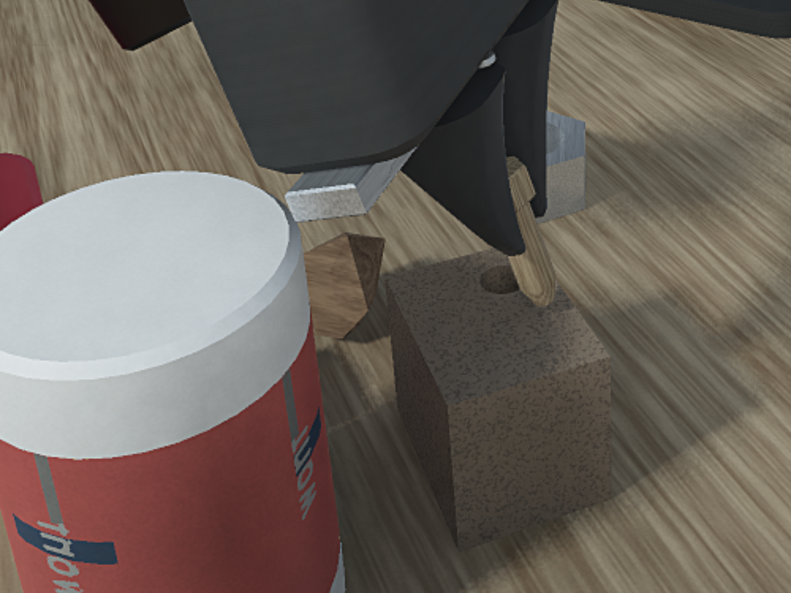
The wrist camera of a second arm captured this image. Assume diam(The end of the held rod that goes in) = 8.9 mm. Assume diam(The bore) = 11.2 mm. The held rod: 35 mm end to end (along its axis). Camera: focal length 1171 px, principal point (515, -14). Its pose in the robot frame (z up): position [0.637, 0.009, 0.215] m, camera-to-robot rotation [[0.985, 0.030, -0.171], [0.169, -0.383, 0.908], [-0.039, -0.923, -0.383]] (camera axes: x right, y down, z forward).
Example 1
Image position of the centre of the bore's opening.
(502, 279)
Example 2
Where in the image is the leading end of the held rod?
(544, 299)
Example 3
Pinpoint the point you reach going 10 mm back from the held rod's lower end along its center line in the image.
(531, 263)
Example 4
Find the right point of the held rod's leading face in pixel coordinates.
(554, 296)
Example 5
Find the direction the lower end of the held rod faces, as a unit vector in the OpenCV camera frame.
[0.31, 0.90, 0.30]
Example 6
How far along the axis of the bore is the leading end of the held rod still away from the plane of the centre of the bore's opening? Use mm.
3.9 mm
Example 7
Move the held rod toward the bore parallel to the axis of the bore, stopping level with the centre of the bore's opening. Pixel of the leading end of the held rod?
(545, 313)
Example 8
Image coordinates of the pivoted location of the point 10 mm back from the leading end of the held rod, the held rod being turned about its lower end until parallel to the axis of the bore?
(543, 263)
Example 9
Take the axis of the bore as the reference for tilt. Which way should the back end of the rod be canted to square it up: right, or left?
It should be canted right.
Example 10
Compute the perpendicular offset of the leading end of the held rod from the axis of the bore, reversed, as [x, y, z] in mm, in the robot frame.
[-12.0, 11.4, 0.0]
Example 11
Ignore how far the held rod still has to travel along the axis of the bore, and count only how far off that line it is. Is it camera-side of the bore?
Yes.
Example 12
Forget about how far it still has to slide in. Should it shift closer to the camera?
No
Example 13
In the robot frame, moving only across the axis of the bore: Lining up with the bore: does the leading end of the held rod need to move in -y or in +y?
+y
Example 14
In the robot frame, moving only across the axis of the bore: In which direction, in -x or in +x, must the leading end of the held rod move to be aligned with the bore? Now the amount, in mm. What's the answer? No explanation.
12.0 mm -x
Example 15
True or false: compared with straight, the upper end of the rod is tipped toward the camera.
False
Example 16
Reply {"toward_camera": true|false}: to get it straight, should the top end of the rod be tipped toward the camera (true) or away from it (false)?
{"toward_camera": true}
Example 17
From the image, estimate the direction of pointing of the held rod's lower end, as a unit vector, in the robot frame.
[0.29, -0.02, -0.96]
